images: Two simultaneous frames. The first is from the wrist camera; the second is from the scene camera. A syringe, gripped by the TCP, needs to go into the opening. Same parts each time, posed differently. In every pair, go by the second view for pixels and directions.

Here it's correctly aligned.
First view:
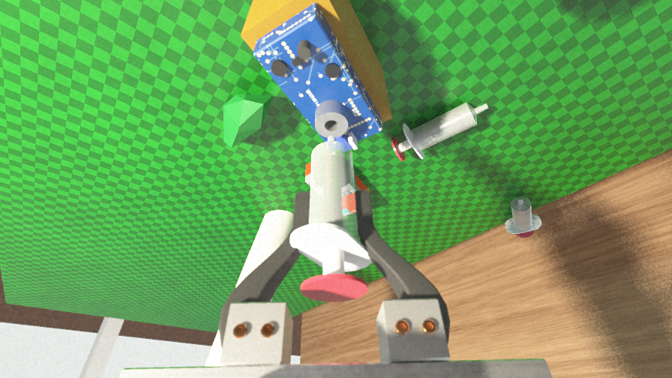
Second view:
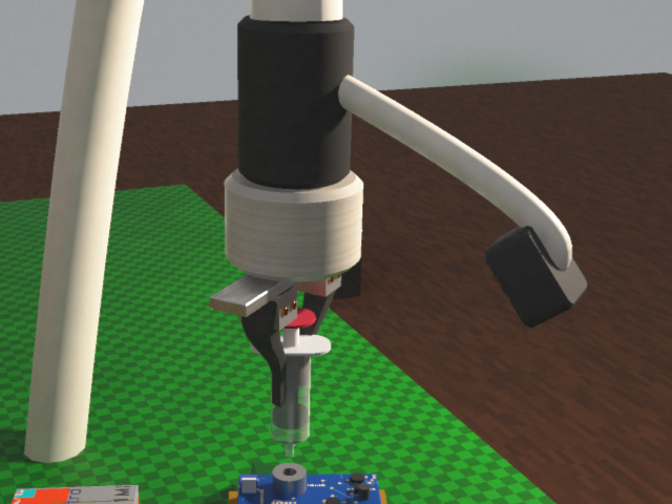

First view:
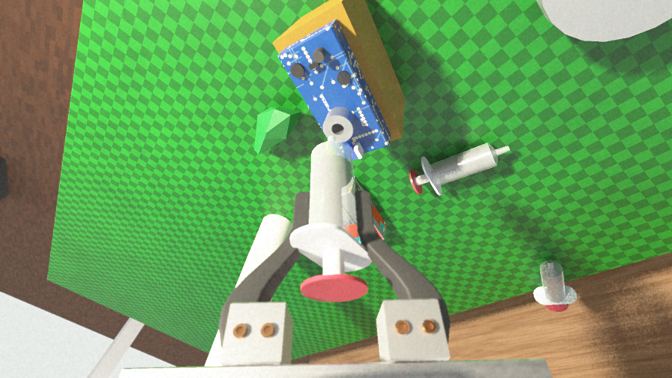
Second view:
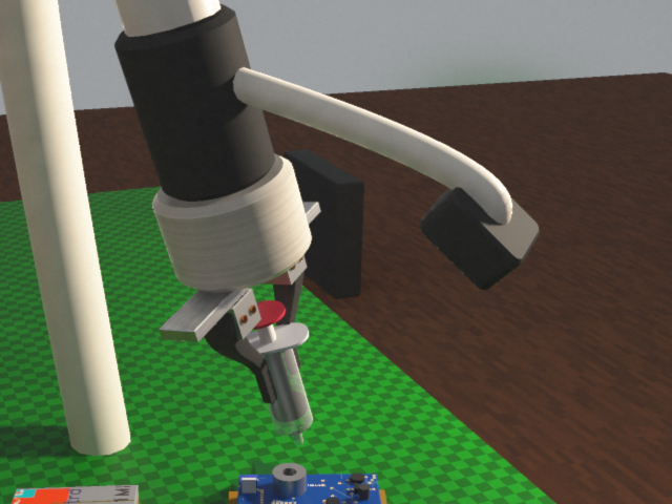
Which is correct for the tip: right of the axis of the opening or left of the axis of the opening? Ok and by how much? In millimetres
Right, 5 mm

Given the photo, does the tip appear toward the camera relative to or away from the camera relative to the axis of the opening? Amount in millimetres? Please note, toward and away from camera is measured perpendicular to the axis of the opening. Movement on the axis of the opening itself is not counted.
Toward, 3 mm

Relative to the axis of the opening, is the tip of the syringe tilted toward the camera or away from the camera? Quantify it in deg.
Away, 6.6°
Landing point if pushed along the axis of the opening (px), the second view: (299, 475)

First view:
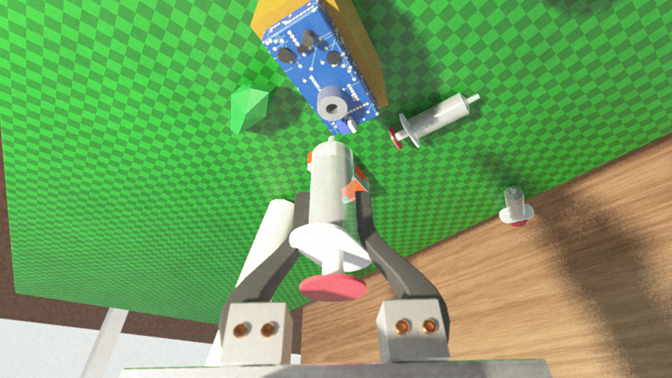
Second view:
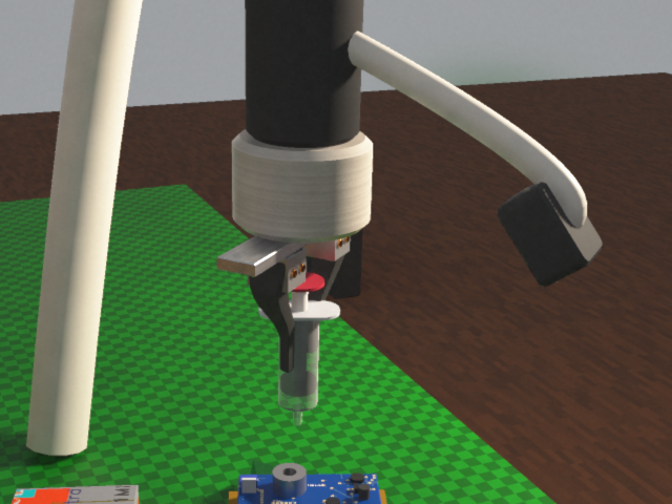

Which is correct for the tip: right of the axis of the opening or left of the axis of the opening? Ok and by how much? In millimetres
Right, 4 mm

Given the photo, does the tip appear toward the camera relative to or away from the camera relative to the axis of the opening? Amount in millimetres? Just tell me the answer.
Toward, 2 mm

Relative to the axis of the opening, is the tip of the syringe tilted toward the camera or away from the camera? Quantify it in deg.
Toward, 0.2°
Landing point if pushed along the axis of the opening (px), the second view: (296, 473)

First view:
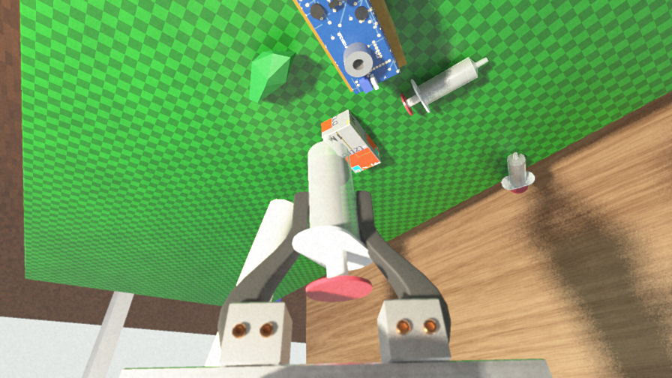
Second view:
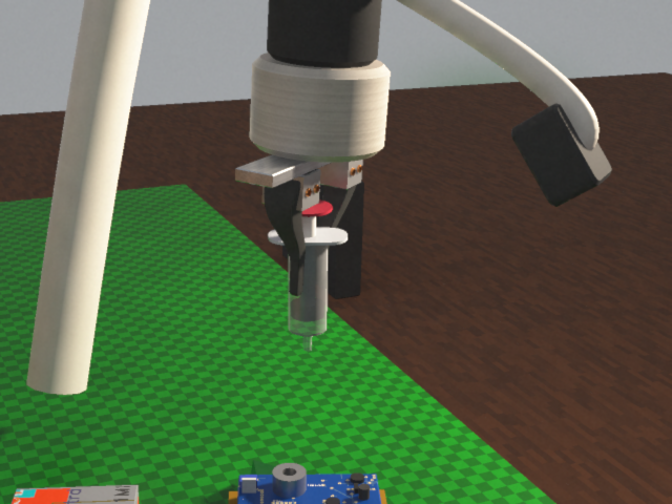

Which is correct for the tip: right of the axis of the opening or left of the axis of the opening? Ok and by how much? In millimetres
Right, 8 mm

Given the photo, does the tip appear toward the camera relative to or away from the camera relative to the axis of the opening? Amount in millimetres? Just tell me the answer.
Away, 20 mm

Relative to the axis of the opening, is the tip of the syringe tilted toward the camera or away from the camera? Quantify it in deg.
Away, 1.2°
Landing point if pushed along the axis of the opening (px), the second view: (305, 451)

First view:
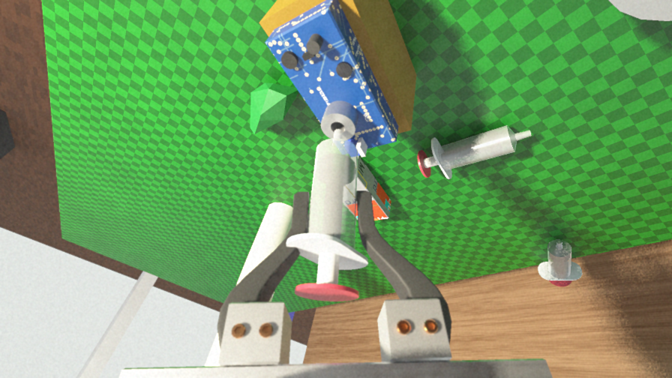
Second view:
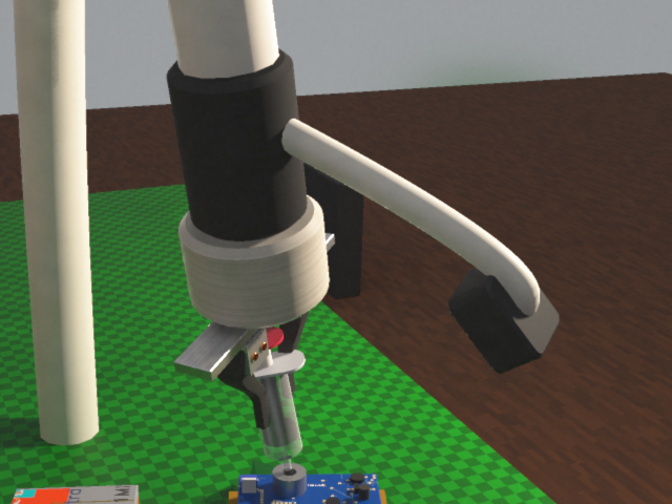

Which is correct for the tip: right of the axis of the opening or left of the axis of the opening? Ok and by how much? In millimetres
Left, 1 mm

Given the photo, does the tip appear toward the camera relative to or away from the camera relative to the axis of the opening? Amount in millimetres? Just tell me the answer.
Toward, 1 mm

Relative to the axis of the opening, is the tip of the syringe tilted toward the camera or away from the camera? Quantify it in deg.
Away, 3.9°
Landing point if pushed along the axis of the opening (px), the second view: (287, 472)
